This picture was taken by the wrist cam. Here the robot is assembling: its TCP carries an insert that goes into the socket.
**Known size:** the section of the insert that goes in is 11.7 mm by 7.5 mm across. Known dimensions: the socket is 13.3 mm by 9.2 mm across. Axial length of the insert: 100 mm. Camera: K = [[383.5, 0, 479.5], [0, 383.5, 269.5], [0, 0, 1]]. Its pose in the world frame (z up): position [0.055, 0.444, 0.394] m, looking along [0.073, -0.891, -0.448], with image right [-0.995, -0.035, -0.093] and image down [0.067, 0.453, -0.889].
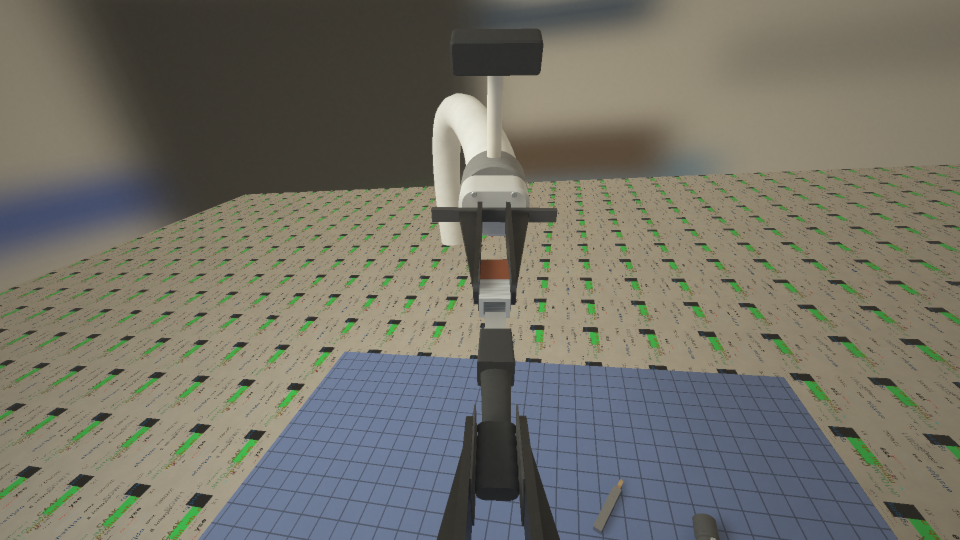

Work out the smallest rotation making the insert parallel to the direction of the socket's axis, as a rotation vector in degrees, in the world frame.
[0, 0, 0]

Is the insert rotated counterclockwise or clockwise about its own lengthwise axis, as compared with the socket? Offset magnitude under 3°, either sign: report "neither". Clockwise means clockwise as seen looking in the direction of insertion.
neither

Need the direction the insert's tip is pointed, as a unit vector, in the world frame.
[0.00, -1.00, 0.08]

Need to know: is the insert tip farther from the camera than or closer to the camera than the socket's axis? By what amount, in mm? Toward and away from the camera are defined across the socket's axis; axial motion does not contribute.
Farther, 1.7 mm

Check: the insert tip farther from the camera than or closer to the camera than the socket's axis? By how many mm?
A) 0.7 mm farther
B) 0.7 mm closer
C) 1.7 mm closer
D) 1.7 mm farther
D

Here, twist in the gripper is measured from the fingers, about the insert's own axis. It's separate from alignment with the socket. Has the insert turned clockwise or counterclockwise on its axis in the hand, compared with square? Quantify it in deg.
Clockwise, 1.6°

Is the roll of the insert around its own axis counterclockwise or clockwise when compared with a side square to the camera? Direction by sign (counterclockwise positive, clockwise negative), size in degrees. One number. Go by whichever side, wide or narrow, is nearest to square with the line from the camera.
-1.4

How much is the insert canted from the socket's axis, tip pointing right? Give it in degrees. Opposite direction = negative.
0.0

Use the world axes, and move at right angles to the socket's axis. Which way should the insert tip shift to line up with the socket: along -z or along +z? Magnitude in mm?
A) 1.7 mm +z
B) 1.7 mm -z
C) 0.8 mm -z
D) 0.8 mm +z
A

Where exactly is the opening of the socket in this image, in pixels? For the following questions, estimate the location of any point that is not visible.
(494, 308)

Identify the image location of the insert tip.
(495, 316)

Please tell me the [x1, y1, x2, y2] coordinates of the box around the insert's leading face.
[485, 311, 505, 321]

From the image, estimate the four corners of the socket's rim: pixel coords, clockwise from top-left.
(483, 301), (506, 302), (505, 314), (483, 314)

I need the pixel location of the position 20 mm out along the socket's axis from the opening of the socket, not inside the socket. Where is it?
(494, 330)

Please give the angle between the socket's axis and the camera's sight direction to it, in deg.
37.4°

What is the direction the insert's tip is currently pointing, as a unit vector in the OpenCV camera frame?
[0.03, -0.53, 0.85]
